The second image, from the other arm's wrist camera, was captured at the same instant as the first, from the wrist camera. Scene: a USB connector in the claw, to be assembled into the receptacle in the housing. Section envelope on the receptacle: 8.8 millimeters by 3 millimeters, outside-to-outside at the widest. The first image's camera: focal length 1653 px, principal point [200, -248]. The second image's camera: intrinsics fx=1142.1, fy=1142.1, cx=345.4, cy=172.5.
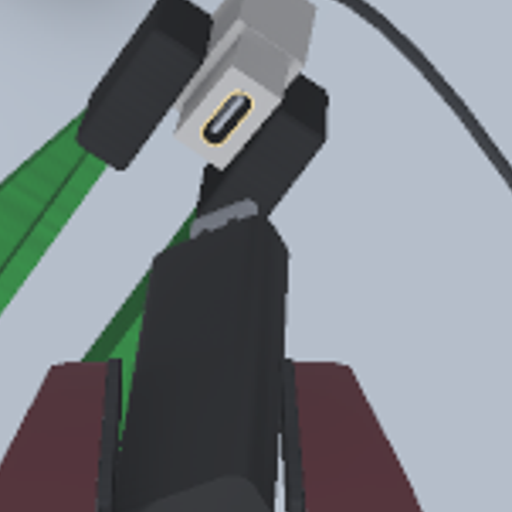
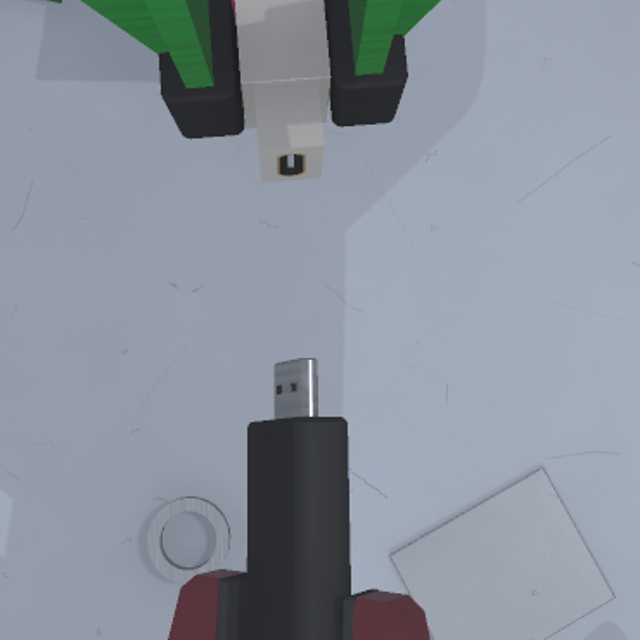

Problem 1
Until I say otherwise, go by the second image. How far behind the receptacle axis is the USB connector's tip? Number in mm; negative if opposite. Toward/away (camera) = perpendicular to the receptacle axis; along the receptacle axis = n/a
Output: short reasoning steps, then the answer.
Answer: The second image: leading end at [295, 360], receptacle at [291, 164]
The first image: leading end at [224, 217], receptacle at [226, 118]
Let g be the gap along the axis, d the offset away from the second image's camera, and s the offset to the right in the second image
s ≈ -1.5 mm
In the second image it looks 23.7 mm out along the axis: 0.96 g + 0.3 d = 23.7
In the first image it looks 10.5 mm out along the axis: 0.55 g - 0.78 d - 0.28 s = 10.5
Solving: g = 23.5 mm, d = 3.7 mm
=> 3.7

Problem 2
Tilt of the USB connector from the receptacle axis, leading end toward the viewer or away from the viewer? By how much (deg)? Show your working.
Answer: If it were straight, the USB connector would be seen about 83° from end-on
It's seen about 85° from end-on
Its back end leans 85 - 83 = 2° away from the viewer, so its leading end points toward the viewer
=> 2° toward

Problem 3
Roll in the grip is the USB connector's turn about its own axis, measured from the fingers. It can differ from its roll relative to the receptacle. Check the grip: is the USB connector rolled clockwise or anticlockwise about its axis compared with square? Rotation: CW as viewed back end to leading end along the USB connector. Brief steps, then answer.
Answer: Across its leading end, its midline runs from [286, 360] to [304, 361]
Square in the fingers, that would run from [289, 360] to [301, 361]
So it's rolled about 28° anticlockwise
=> anticlockwise

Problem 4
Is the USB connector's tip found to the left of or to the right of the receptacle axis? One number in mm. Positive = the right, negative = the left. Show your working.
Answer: Leading end at [295, 360], receptacle at [291, 164]
Gap along the axis ≈ 23.6 mm
Pushed straight in, it lands at [280, 174]
Its miss has a component of 11.8 px to the left
Scale that way ≈ 7.98 px/mm
Offset = 11.8 / 7.98 = 1.5 mm
=> -1.5

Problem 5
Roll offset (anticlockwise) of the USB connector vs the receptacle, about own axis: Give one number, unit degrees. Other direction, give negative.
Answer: -28

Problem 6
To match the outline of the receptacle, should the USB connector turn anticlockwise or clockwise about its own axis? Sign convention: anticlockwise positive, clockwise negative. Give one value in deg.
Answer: 28

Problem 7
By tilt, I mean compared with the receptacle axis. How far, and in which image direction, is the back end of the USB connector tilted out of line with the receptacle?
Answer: 4° to the left

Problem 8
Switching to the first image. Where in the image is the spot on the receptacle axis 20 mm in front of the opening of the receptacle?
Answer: [201, 212]

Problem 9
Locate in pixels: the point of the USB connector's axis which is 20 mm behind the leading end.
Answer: [211, 338]

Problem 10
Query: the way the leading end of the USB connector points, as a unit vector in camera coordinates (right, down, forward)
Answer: [0.08, -0.35, 0.93]

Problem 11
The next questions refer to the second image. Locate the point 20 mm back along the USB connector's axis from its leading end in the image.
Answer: [297, 533]

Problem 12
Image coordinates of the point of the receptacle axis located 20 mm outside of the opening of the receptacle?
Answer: [304, 324]

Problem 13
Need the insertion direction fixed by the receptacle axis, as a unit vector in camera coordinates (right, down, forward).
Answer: [-0.09, -0.95, 0.28]

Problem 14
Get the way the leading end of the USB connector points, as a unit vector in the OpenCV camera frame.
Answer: [-0.02, -0.97, 0.25]

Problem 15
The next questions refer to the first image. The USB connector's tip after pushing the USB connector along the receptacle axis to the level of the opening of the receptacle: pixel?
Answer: [252, 104]

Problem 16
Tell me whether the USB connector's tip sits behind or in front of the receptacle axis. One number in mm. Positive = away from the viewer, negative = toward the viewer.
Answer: -3.0

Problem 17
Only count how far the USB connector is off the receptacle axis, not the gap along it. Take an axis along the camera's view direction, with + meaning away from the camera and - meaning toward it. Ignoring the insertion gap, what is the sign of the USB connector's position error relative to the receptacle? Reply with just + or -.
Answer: -

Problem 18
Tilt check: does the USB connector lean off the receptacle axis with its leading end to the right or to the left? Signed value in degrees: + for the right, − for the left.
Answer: -5
